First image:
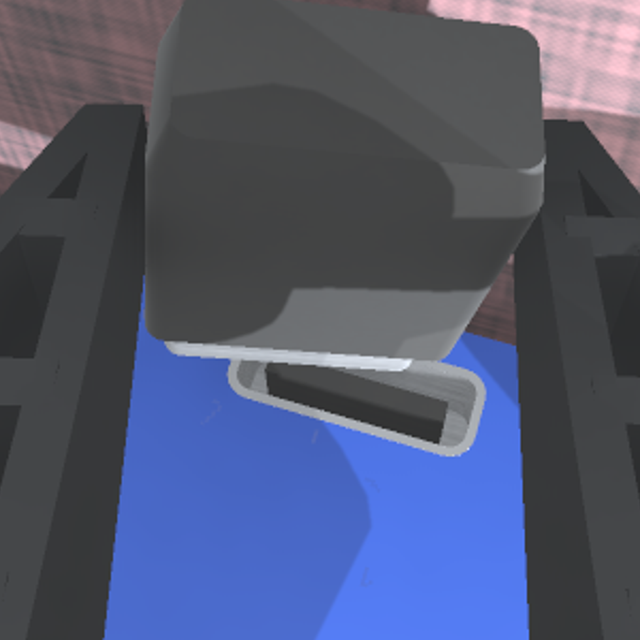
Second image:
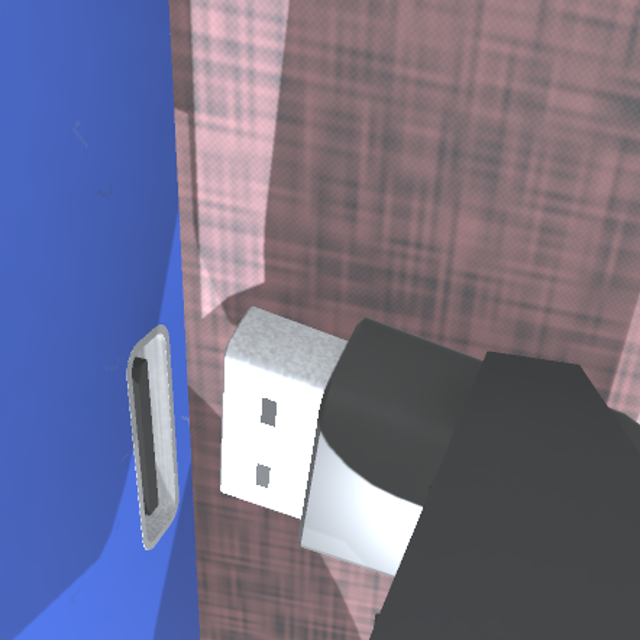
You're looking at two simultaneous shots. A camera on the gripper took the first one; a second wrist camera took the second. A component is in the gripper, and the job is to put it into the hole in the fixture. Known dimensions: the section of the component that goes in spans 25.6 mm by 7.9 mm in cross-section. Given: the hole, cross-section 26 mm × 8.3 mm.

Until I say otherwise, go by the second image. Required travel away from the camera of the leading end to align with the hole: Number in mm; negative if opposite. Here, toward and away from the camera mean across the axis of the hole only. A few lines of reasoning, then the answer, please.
The second image: leading end at (234, 405), hole at (155, 442)
The first image: leading end at (290, 328), hole at (356, 383)
Let g be the gap along the axis, d the offset away from the second image's camera, and s the offset downward in the second image
s ≈ -6.1 mm
In the second image it looks 7.3 mm out along the axis: 0.93 g + 0.37 d + 0.01 s = 7.3
In the first image it looks -7.0 mm across the axis (right is positive): 0.76 d + 0.65 s = -7.0
Solving: g = 9.5 mm, d = -4.0 mm
Answer: 4.0

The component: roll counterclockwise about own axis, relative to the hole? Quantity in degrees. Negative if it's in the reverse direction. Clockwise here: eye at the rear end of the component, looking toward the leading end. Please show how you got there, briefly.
Across its leading end, its midline runs from (220, 430) to (248, 382)
Matched to the hole, that would run from (221, 422) to (247, 390)
So it's rolled about 16° counterclockwise
Answer: 16

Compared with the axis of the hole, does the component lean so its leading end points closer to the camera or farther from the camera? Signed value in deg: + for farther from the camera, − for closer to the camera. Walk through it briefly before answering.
If it were straight, the component would be seen about 72° from end-on
It's seen about 77° from end-on
Its rear end leans 77 - 72 = 5° farther from the camera, so its leading end points closer to the camera
Answer: -5

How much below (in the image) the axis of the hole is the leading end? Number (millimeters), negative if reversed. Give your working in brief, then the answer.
Leading end at (234, 405), hole at (155, 442)
Gap along the axis ≈ 9.5 mm
Pushed straight in, it lands at (152, 387)
Its miss has a component of 53.0 px up in the image
Scale that way ≈ 8.63 px/mm
Offset = 53.0 / 8.63 = 6.1 mm
Answer: -6.1

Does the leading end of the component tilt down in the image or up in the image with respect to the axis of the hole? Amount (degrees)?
up, 7°

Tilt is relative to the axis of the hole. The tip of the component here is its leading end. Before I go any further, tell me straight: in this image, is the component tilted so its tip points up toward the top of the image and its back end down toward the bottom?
Yes
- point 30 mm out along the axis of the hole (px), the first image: (360, 255)
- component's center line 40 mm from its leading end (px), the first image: (347, 133)
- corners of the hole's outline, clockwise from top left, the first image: (256, 318), (480, 382), (461, 451), (231, 384)
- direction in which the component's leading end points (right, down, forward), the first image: [-0.16, 0.45, 0.88]
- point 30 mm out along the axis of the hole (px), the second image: (404, 496)
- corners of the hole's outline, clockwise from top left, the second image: (129, 358), (164, 327), (176, 509), (147, 548)
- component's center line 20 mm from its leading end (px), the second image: (402, 464)
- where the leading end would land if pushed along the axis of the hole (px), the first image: (293, 363)

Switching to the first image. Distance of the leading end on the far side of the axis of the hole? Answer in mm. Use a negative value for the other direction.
2.6
